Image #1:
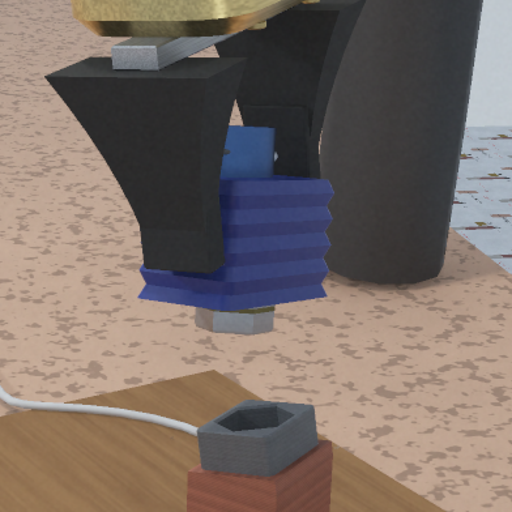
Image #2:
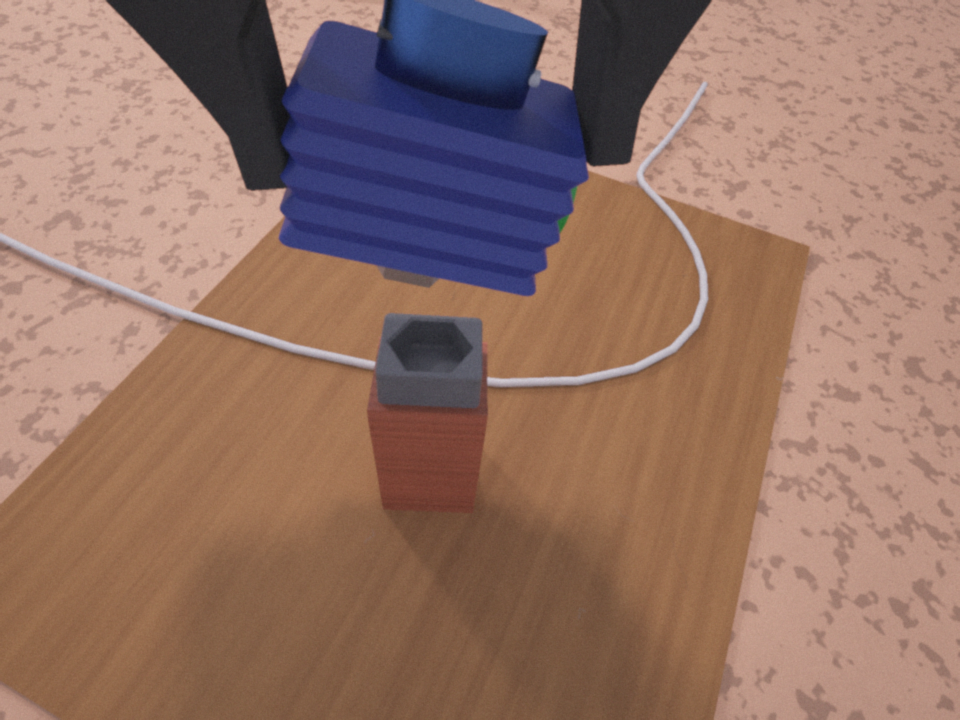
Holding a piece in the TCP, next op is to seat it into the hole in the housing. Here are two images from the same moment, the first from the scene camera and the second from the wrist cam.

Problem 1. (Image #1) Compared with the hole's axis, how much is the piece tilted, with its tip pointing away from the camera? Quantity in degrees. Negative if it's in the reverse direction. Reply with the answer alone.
-7
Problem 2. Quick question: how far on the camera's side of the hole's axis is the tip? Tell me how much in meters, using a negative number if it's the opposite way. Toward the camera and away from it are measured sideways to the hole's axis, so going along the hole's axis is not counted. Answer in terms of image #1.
0.0042
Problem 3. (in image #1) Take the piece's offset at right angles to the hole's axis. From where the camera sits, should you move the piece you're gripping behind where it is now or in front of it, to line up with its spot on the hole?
Behind
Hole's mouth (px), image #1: (255, 417)
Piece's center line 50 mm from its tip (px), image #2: (463, 33)
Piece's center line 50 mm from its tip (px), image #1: (245, 141)
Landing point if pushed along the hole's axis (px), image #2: (411, 342)
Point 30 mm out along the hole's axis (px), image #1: (242, 310)
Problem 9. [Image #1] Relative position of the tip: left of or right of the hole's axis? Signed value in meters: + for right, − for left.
-0.0031
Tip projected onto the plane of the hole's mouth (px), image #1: (245, 423)
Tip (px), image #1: (233, 329)
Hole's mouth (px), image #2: (431, 343)
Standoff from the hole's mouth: 0.0263 m
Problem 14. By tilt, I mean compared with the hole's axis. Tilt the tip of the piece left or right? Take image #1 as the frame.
Right
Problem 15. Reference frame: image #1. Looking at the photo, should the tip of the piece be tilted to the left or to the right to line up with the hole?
To the right.
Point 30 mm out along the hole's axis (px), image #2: (433, 245)
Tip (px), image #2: (410, 257)
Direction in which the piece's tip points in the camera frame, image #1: [-0.06, 1.00, 0.06]
